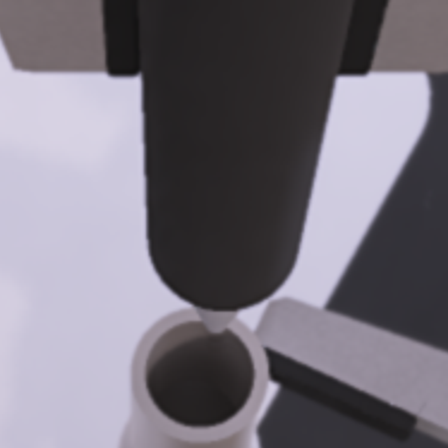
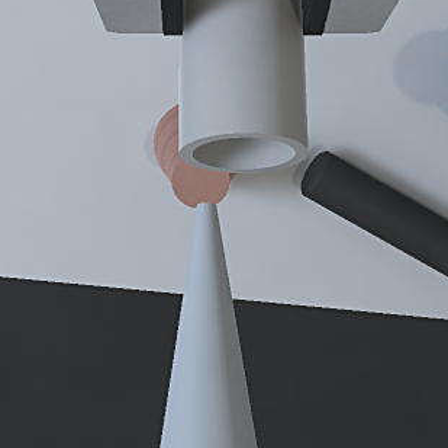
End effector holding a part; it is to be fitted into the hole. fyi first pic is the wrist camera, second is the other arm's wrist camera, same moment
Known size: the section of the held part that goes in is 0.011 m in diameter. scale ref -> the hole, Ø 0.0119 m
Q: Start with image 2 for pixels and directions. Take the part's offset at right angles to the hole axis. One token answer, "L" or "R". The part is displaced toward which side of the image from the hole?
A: L
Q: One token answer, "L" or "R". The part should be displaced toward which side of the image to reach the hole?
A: R
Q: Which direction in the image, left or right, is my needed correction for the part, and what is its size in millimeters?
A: Right, 4.3 mm
